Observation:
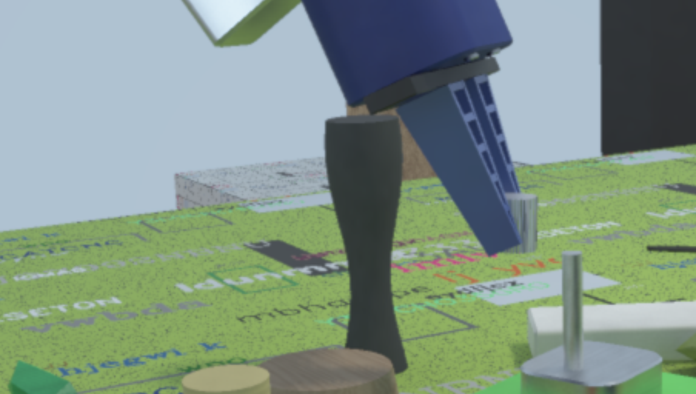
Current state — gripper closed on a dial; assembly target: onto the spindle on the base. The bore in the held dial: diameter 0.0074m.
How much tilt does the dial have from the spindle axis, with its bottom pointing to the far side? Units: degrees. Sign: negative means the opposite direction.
-1
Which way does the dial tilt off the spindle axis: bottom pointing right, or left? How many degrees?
left, 2°
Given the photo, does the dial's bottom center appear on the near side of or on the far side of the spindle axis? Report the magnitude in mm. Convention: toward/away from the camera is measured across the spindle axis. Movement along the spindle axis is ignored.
Can't tell exactly from this view: probably between 1.0 mm to the far side and 12.0 mm to the far side. I'd look again from closer, or from another side.
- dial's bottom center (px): (514, 249)
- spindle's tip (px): (571, 252)
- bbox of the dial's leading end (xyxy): [494, 245, 535, 253]
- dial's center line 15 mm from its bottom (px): (515, 207)
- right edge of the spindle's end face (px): (582, 252)
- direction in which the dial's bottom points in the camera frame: [0.00, 0.98, 0.22]
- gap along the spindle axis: 0.7 mm
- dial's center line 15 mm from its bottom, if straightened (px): (513, 207)
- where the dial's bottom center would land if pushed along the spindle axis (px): (514, 251)
